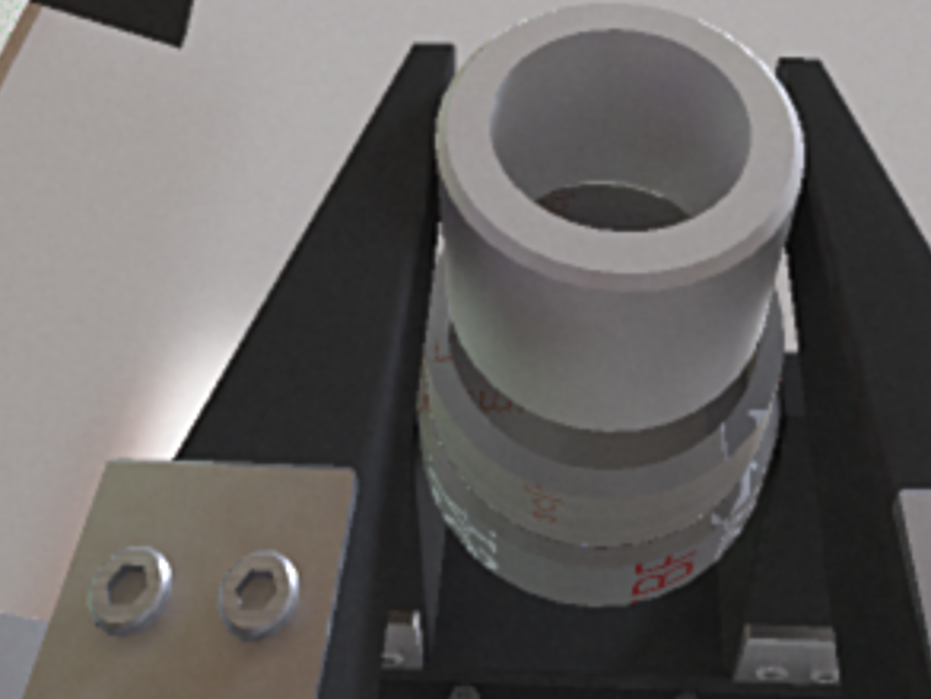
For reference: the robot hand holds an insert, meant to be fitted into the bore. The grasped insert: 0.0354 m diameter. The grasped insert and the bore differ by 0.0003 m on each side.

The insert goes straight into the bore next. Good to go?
Yes. It's lined up and straight, so guide it straight in.
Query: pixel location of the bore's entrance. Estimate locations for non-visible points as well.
[603, 311]
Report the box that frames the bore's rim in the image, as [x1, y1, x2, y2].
[447, 184, 759, 469]
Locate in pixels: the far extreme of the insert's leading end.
[617, 148]
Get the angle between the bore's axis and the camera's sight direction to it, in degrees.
31°
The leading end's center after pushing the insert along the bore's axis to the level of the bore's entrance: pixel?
[603, 311]
